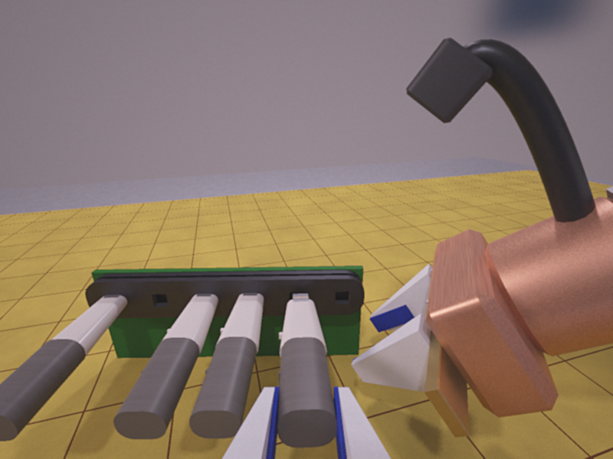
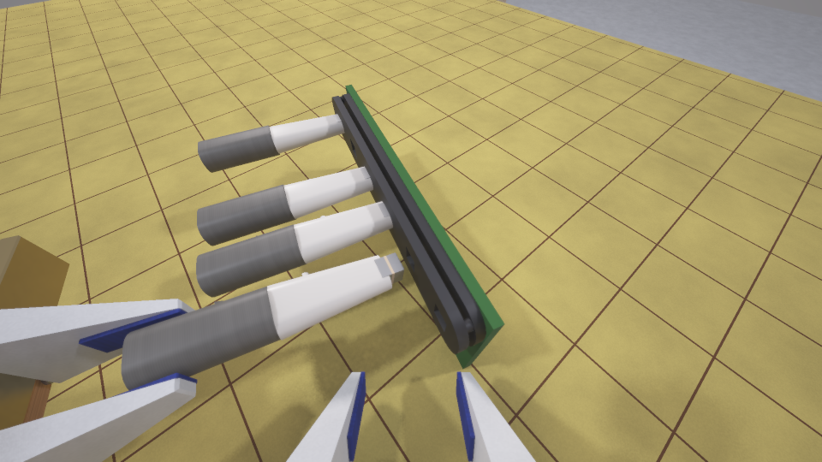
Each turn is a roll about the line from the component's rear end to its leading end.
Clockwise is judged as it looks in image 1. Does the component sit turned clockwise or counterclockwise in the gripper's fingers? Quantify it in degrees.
0°
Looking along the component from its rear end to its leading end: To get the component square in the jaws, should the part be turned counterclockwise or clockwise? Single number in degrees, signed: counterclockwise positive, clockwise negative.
0
